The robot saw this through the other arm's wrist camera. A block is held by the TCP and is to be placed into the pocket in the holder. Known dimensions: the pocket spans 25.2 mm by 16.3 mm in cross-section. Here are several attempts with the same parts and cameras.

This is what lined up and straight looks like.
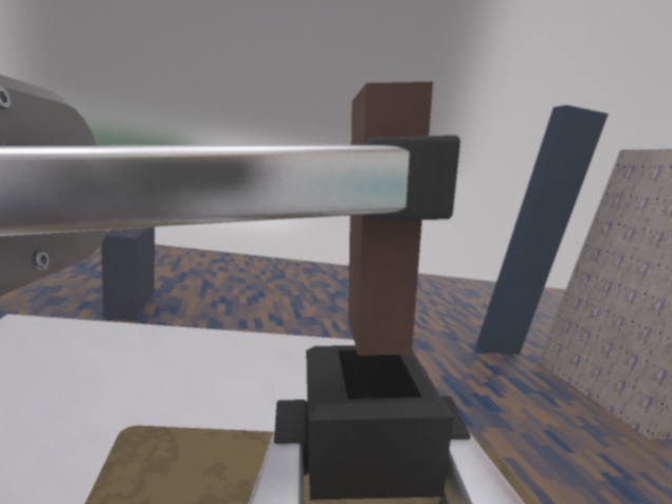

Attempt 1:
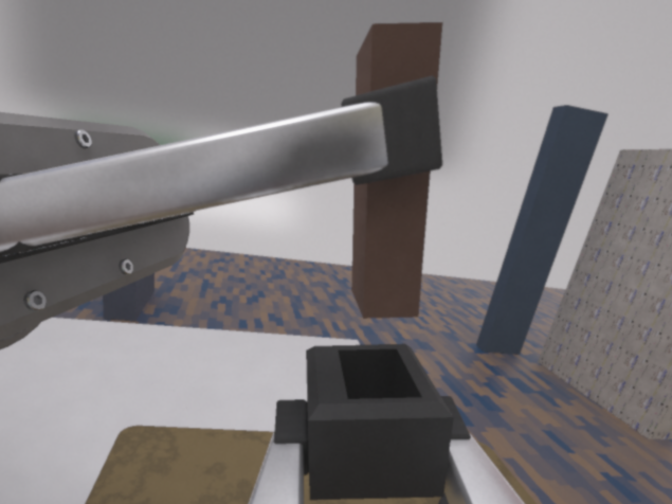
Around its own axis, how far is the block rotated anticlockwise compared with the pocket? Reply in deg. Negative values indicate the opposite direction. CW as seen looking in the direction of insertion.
0
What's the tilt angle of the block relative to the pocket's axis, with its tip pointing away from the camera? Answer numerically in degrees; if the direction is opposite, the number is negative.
0
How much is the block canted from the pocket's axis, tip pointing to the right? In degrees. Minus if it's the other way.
0
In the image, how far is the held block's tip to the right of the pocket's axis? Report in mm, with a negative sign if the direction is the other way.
0.8
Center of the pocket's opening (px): [375, 370]
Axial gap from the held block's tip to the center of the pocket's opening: 17.8 mm

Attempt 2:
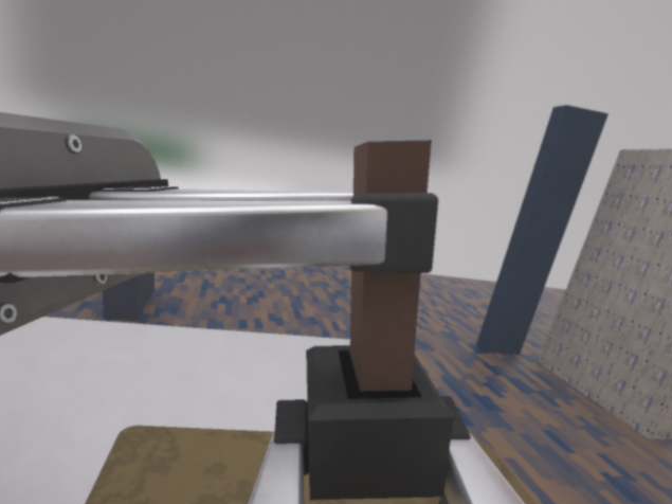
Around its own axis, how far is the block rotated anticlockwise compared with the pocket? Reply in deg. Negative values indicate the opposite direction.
0
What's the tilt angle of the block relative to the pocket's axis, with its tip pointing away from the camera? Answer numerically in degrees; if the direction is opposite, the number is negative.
0
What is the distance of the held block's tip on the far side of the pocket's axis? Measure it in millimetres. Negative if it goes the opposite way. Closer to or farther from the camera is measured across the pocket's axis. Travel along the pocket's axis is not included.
0.7
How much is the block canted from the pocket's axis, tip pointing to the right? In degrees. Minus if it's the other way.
0
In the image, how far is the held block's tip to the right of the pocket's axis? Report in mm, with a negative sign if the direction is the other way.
0.6
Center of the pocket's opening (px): [375, 370]
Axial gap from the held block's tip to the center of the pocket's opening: 0.2 mm

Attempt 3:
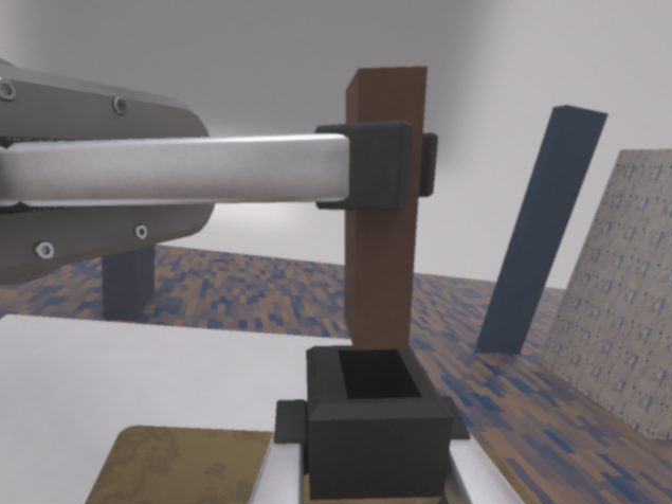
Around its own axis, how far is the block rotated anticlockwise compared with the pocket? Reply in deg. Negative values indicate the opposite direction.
0
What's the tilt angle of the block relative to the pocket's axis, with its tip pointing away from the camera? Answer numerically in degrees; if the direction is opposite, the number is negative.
0
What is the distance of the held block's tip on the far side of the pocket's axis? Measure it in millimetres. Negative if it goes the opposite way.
-1.7
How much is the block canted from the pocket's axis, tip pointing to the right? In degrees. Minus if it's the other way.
0
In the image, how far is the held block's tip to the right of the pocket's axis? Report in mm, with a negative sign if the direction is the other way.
-0.9
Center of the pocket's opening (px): [375, 370]
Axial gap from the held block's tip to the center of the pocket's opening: 11.3 mm

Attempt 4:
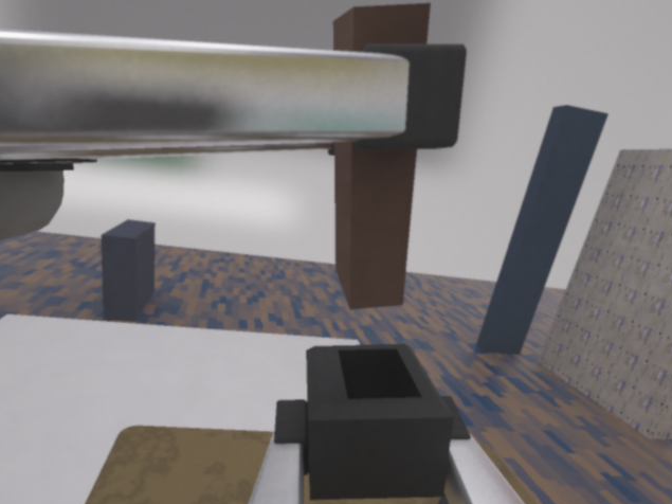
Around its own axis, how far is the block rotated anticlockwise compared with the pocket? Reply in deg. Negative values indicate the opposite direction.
4
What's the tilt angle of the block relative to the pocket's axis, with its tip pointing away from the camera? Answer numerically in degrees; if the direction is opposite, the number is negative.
11
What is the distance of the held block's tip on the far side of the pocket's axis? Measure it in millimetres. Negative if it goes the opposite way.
2.2
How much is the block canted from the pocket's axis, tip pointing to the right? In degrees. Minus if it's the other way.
0
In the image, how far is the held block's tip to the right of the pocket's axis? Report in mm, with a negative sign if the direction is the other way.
-2.9
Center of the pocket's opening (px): [375, 370]
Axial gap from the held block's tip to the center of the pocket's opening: 21.1 mm

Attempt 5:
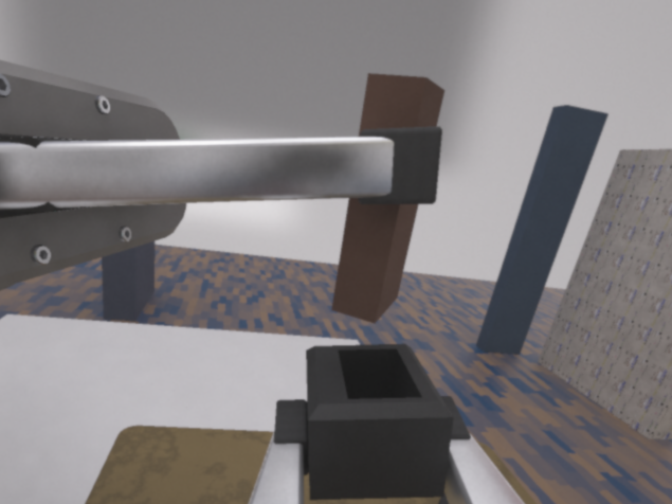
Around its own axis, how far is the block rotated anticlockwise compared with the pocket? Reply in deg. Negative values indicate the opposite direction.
-27
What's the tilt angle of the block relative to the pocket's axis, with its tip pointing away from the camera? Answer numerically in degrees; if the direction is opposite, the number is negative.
4
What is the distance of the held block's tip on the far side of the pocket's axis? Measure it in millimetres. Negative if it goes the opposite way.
13.0
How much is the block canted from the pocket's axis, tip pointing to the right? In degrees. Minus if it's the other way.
-8
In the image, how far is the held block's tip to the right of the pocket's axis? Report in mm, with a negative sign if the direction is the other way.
-2.9
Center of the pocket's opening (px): [375, 370]
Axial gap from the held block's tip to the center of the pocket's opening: 13.0 mm

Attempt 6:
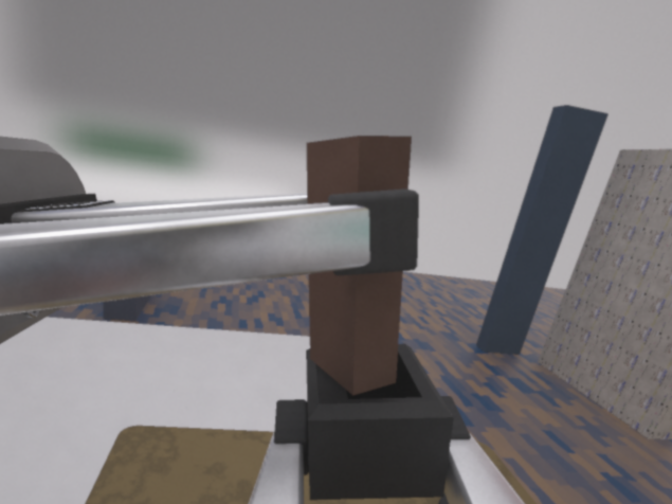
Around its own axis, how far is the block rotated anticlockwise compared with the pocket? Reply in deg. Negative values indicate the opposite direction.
26
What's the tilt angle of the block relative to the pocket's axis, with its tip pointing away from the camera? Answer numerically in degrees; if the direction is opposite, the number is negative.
0
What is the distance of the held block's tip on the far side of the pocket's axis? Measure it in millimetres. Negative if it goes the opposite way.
-2.0
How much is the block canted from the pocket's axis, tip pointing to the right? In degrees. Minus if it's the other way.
0
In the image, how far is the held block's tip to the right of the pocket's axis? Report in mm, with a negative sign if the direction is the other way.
-6.1
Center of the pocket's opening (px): [375, 370]
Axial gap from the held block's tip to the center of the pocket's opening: 1.0 mm

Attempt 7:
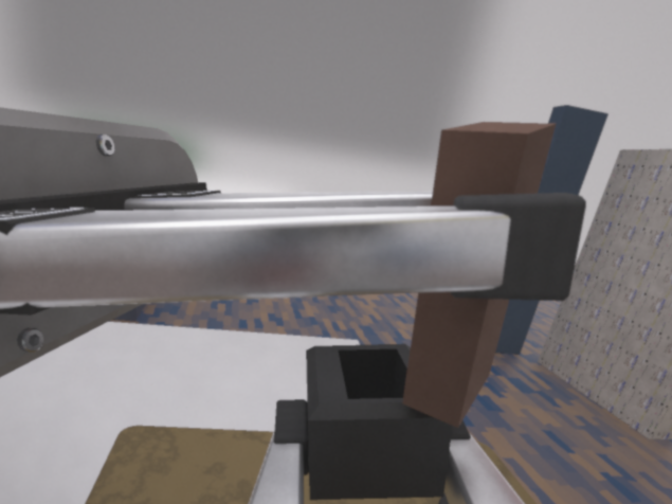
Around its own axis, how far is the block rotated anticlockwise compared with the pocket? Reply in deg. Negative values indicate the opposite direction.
-38
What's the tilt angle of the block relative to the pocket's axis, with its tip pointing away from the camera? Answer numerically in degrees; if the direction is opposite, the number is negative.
8
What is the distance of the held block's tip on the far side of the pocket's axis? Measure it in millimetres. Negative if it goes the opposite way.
-8.2
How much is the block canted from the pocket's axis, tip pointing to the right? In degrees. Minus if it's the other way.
-3
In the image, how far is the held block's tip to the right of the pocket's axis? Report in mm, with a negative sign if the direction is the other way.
16.4
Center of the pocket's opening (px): [375, 370]
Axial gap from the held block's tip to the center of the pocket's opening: 1.9 mm
